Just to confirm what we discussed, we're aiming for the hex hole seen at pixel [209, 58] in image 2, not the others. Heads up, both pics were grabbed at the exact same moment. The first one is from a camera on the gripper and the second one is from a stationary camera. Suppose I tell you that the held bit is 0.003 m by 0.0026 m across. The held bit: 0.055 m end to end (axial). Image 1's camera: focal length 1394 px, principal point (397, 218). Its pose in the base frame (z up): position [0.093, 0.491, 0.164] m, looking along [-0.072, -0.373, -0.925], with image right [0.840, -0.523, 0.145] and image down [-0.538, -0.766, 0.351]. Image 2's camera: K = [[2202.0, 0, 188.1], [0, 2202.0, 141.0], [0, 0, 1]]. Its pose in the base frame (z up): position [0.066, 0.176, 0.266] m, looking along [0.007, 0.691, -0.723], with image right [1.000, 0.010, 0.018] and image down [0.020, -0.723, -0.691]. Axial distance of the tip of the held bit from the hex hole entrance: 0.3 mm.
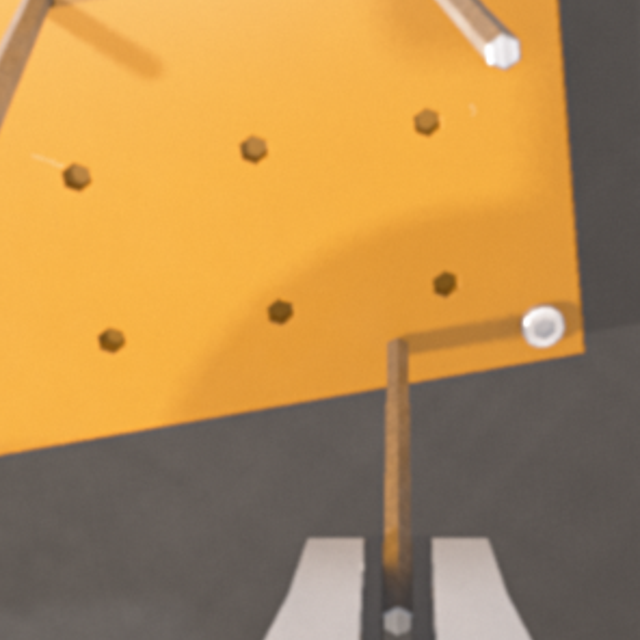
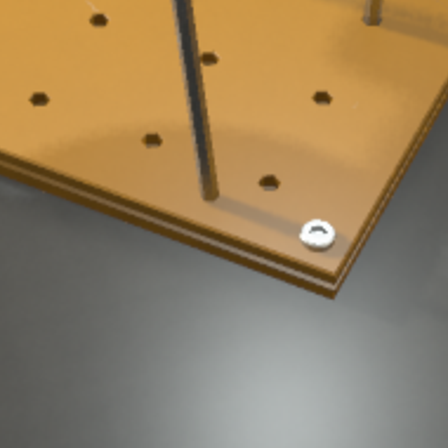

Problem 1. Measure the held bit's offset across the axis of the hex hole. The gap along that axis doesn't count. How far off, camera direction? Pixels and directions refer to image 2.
32 mm too close to the camera.

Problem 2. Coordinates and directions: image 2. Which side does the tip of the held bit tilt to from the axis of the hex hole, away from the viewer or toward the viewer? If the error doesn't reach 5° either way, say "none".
none

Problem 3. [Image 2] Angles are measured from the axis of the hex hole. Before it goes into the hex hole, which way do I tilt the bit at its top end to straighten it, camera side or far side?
Camera side

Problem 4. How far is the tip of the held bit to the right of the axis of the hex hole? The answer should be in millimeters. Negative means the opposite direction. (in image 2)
1

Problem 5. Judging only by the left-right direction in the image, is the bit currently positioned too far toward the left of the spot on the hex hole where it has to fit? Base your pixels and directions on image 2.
No

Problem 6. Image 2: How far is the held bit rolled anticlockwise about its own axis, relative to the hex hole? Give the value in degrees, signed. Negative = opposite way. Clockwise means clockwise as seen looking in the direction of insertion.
-6.7
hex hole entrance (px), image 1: (254, 150)
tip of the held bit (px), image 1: (397, 347)
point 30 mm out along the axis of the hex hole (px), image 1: (270, 242)
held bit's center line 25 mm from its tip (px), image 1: (397, 450)
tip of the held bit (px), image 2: (210, 196)
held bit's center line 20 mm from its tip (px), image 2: (196, 103)
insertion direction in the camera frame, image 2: [-0.02, 0.69, 0.72]
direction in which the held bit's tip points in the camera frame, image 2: [0.11, 0.73, 0.67]
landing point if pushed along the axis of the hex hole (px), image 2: (210, 198)
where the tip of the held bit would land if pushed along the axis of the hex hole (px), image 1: (397, 346)
